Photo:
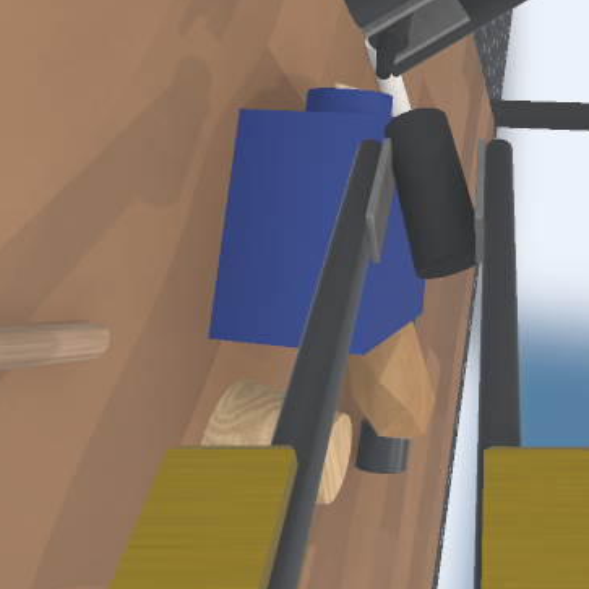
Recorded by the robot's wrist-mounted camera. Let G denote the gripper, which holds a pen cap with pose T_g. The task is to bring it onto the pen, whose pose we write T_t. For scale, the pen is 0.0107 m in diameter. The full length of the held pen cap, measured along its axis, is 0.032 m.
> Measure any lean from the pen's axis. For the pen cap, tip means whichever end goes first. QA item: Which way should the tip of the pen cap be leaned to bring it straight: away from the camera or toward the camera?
The tip should be leaned 6° away from the camera.

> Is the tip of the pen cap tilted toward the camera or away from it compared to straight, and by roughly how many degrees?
Toward the camera, 6°

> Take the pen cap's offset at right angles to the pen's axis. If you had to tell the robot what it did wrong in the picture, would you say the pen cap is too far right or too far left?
I'd say it's too far right.

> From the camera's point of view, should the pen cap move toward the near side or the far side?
Toward the near side.

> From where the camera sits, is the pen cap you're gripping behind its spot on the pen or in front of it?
Behind

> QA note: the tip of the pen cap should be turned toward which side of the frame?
Right
